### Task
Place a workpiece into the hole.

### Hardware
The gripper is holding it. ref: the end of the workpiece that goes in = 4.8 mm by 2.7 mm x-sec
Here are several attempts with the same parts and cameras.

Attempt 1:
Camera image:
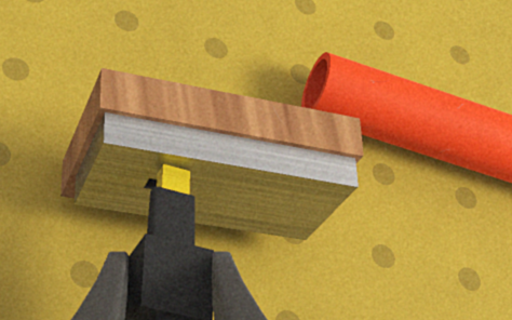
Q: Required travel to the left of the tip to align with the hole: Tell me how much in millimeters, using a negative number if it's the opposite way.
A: 2.0
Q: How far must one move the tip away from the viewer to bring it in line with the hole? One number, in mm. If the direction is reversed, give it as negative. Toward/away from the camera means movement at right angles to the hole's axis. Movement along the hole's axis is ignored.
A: 5.1
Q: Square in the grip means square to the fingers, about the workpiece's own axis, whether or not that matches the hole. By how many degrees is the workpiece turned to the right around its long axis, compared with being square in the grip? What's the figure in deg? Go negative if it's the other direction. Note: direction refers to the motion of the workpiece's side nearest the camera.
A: 22
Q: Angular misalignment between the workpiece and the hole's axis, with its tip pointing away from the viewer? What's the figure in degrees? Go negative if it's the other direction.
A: 4
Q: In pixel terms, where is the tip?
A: [173, 171]
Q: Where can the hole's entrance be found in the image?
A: [161, 185]
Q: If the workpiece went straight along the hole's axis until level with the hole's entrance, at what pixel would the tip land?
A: [173, 169]
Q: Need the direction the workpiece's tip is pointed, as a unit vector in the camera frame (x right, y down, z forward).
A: [0.04, -0.87, 0.49]

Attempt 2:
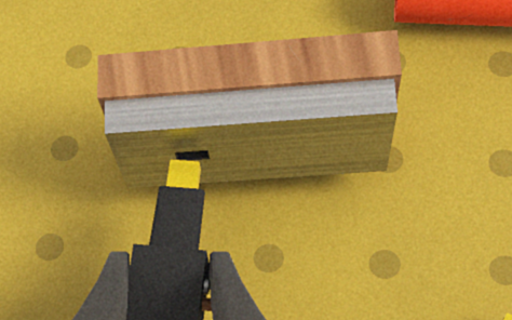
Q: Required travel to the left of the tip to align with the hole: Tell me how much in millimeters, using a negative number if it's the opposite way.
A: -1.1
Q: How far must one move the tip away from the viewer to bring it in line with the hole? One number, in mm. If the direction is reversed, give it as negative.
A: 1.4
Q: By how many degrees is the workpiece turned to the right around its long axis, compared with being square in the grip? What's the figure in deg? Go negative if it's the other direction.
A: -7
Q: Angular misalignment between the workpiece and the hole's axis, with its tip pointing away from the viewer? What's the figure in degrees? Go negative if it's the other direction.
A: -2
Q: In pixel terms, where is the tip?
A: [185, 164]
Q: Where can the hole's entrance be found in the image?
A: [192, 155]
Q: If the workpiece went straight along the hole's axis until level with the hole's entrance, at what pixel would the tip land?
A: [185, 152]
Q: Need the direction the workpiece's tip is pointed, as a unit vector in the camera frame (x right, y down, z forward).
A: [0.14, -0.94, 0.30]

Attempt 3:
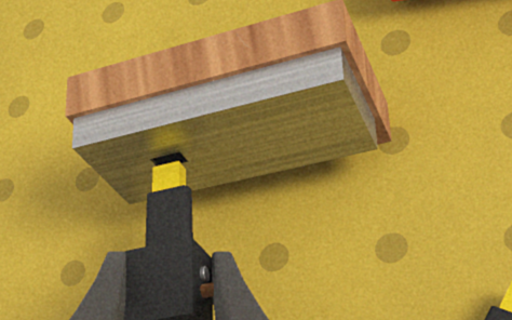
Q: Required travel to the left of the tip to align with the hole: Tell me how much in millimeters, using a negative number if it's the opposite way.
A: 0.0
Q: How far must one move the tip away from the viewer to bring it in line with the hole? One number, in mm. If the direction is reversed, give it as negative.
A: 0.1
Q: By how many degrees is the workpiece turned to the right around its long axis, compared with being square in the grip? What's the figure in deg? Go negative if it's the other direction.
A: -25
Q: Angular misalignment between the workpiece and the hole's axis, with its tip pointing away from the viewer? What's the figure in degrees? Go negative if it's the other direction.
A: 0
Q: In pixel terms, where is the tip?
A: [169, 167]
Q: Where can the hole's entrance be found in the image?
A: [169, 160]
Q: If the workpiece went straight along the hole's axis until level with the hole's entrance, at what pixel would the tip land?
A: [169, 160]
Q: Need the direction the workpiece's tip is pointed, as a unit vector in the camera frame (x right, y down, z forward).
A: [0.01, -0.91, 0.42]
